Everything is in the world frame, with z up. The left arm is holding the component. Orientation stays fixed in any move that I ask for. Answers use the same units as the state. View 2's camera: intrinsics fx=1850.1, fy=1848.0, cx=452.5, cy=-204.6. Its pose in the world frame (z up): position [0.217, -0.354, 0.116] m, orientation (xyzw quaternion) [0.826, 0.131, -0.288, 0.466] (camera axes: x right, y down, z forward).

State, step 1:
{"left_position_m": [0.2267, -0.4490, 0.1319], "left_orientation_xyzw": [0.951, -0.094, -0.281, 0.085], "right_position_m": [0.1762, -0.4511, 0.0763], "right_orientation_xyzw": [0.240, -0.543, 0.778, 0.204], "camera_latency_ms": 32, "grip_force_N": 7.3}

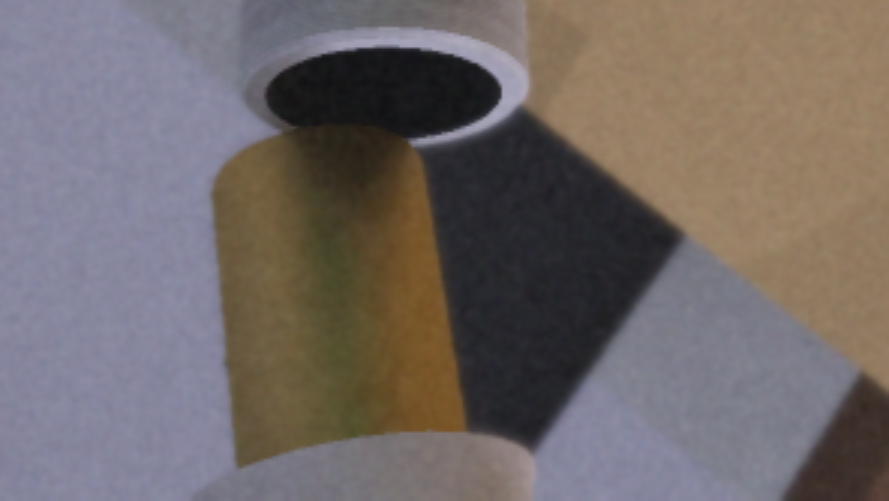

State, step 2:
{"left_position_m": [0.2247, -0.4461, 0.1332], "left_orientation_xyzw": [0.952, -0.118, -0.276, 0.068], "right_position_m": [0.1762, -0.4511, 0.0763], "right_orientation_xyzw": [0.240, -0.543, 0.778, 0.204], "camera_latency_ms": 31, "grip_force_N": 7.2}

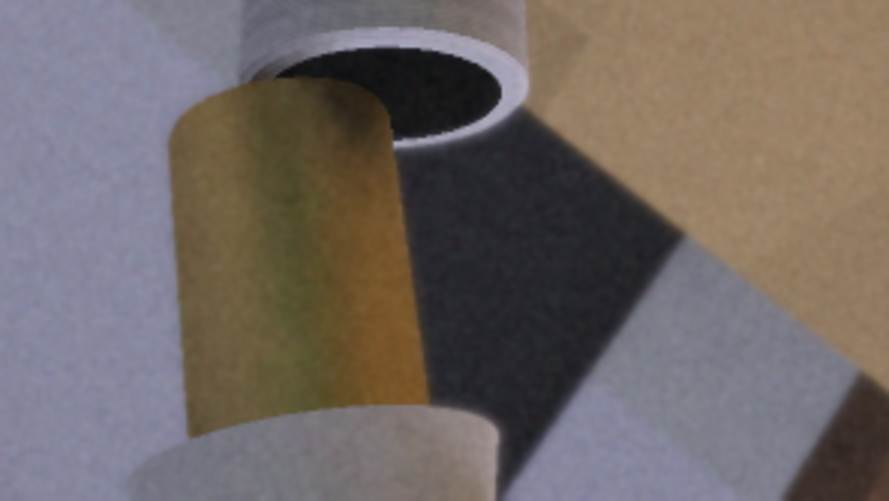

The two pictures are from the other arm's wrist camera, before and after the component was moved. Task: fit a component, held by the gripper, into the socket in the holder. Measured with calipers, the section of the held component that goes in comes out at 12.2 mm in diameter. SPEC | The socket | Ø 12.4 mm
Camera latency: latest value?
31 ms
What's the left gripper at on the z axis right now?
0.1332
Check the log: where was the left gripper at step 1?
[0.2267, -0.4490, 0.1319]
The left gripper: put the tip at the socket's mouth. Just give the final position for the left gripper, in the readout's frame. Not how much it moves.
[0.2288, -0.4450, 0.1289]
